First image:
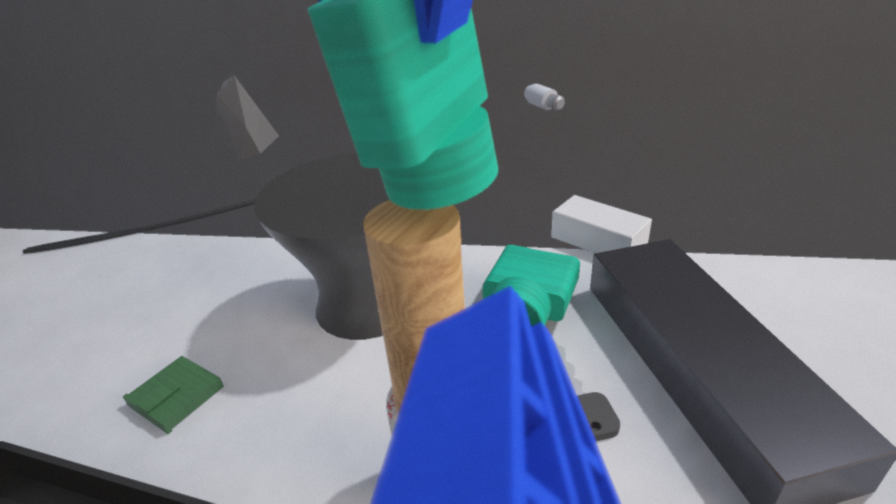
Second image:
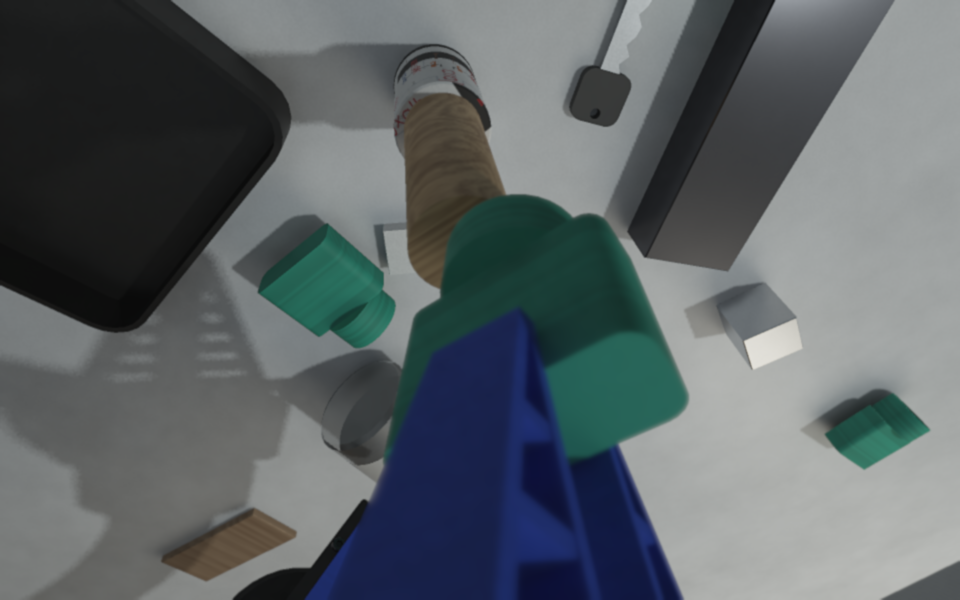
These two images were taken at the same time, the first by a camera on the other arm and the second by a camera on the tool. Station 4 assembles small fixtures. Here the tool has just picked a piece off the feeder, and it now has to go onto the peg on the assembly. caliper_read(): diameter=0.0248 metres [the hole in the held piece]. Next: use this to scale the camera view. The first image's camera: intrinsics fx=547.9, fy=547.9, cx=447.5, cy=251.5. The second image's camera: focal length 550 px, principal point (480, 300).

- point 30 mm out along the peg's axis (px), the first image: (396, 94)
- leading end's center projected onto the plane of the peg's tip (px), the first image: (444, 205)
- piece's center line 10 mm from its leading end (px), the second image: (517, 287)
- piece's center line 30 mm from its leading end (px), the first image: (409, 54)
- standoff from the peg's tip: 7.1 mm
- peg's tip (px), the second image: (464, 247)
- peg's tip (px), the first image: (411, 218)
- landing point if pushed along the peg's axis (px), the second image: (510, 240)

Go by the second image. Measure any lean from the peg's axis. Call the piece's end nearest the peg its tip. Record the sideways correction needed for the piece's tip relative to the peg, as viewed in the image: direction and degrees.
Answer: Left, 7°

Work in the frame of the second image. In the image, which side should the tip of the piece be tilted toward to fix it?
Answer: Left

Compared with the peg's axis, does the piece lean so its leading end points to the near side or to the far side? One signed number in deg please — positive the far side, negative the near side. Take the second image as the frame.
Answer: 6

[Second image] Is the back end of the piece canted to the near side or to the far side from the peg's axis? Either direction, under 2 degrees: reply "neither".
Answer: near side
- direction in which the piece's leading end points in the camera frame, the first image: [0.22, 0.80, 0.55]
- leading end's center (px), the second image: (516, 259)
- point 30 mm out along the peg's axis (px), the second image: (482, 346)
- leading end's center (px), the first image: (442, 180)
